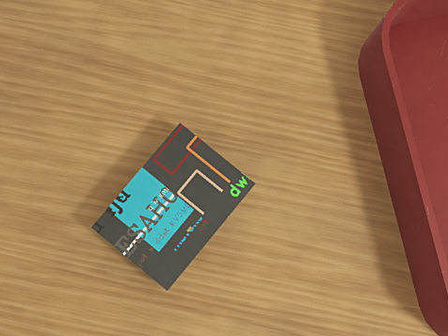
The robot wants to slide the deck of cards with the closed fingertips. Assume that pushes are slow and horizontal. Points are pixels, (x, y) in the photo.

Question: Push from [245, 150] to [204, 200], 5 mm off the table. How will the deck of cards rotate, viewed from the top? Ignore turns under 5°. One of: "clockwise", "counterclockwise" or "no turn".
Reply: clockwise
